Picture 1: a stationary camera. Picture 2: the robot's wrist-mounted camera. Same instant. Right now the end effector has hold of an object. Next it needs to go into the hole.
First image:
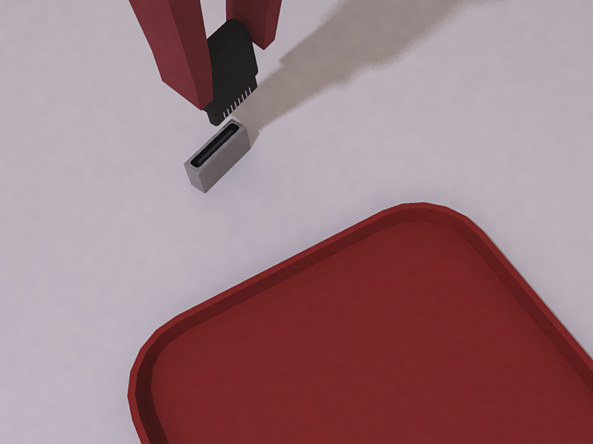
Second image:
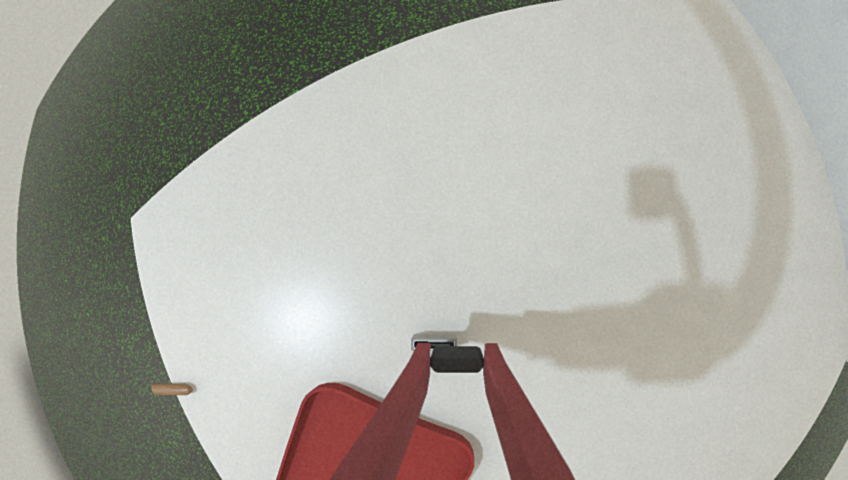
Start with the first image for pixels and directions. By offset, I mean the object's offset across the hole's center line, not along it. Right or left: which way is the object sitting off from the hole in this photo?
right

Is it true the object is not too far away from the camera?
No

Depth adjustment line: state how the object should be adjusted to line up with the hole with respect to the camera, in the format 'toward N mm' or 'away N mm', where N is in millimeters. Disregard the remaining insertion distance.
toward 8.5 mm

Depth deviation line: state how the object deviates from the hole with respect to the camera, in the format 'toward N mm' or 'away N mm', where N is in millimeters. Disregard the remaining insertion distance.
away 8.5 mm

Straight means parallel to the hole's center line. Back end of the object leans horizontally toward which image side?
Left

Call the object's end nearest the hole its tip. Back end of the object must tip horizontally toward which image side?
Right
